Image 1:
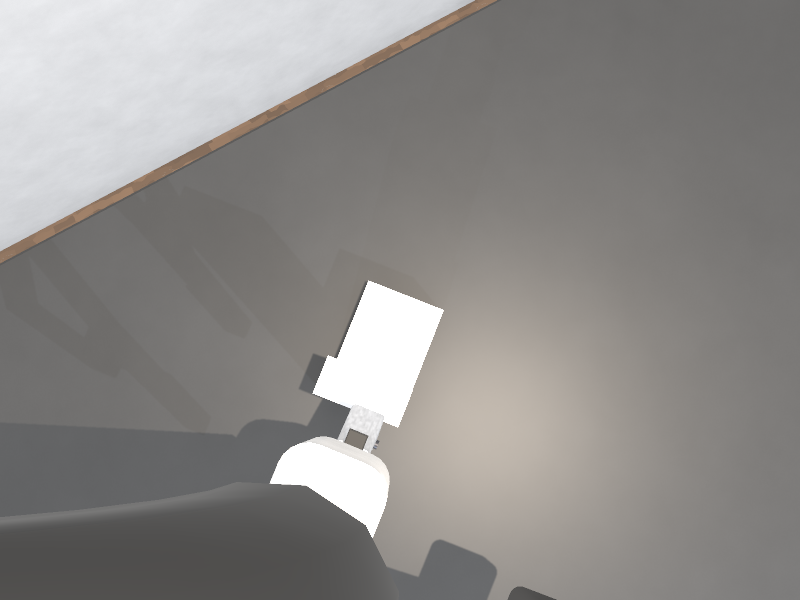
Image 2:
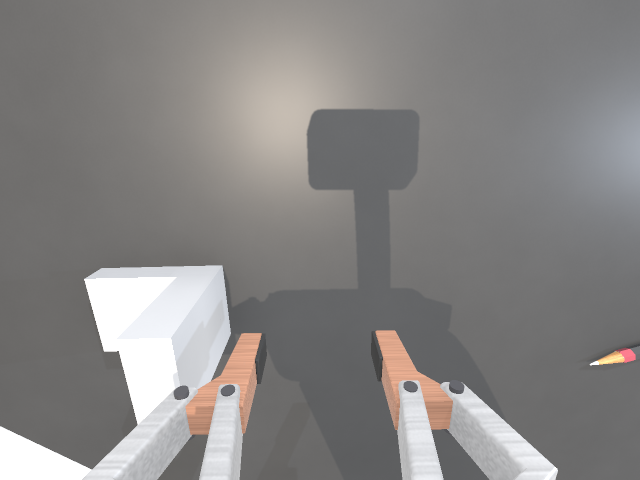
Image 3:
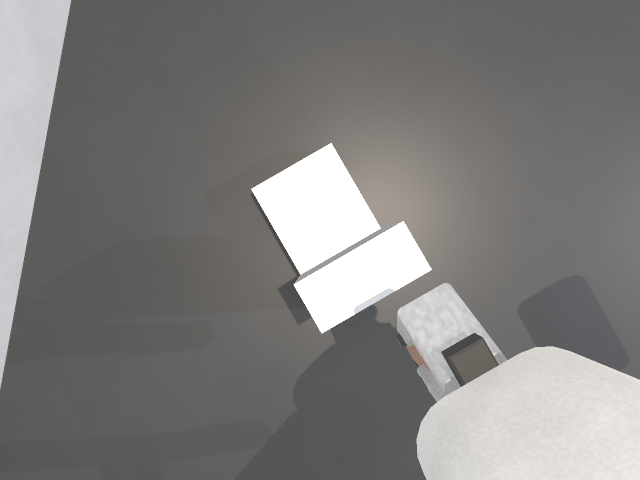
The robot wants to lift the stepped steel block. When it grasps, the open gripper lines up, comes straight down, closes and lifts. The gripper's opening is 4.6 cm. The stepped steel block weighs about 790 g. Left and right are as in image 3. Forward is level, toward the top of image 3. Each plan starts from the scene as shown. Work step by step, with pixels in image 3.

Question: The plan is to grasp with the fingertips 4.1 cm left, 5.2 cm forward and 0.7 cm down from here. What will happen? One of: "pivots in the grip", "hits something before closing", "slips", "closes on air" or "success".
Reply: Open fingertips: (326, 228) and (380, 323)
Their height above the table: 4.7 cm
Way in: clear.
The fingers overlap it by 2.3 cm from their tips.
Width at the pads: 2.0 cm
Once gripped, the pads press on it head-on.
Weight: about 790 g
Center of mass: (340, 249), 1.2 cm horizontally from the middle of where it's gripped
The pads can hold that.
Answer: success

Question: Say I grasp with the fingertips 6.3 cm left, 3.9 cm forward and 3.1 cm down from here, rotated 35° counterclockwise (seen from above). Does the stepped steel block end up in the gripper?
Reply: Open fingertips: (258, 278) and (346, 319)
Their height above the table: 2.3 cm
Way in: clear.
The fingers overlap it by 4.7 cm from their tips.
They meet a corner or a slope.
That's too steep for friction to hold.
Answer: No.

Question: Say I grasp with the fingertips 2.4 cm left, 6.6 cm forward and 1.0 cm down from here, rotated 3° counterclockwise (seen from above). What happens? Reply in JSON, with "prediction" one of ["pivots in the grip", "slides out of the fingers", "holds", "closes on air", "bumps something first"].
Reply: Open fingertips: (362, 197) and (420, 288)
Their height above the table: 4.4 cm
Way in: clear.
The fingers overlap it by 2.6 cm from their tips.
Width at the pads: 2.0 cm
Once gripped, the pads press on it head-on.
Weight: about 790 g
Center of mass: (340, 249), 2.4 cm horizontally from the middle of where it's gripped
The pads can hold that.
Answer: {"prediction": "holds"}

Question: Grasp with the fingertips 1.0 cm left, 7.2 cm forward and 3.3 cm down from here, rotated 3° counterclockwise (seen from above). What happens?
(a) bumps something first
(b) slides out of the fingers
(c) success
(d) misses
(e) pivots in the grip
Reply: Open fingertips: (386, 191) and (438, 270)
Their height above the table: 2.2 cm
Way in: clear.
Between the pads: nothing. They close 0.5 cm to the side of it.
Answer: d

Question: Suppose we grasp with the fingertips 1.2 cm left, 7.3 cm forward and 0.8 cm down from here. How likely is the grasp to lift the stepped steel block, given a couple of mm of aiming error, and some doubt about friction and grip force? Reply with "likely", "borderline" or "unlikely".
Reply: Open fingertips: (394, 179) and (448, 273)
Their height above the table: 4.6 cm
Way in: clear.
Between the pads: nothing. They close 0.4 cm to the side of it.
Answer: unlikely

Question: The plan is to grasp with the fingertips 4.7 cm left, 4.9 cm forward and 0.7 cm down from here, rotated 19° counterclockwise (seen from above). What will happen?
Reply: Open fingertips: (298, 246) and (380, 320)
Their height above the table: 4.7 cm
Way in: clear.
The fingers overlap it by 2.3 cm from their tips.
Width at the pads: 2.4 cm
Once gripped, the pads press on it about 15° from head-on.
Weight: about 790 g
Center of mass: (340, 249), 1.5 cm horizontally from the middle of where it's gripped
That's more twist than the pads can resist.
Answer: It swings in the fingers, since they grip too far from its center of mass.

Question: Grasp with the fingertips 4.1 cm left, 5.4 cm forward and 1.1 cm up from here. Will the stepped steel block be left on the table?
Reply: Open fingertips: (326, 220) and (386, 326)
Their height above the table: 6.5 cm
Way in: clear.
The fingers overlap it by 0.5 cm from their tips.
Width at the pads: 2.0 cm
Once gripped, the pads press on it head-on.
Weight: about 790 g
Center of mass: (340, 249), 1.2 cm horizontally from the middle of where it's gripped
The pads can hold that.
Answer: No.
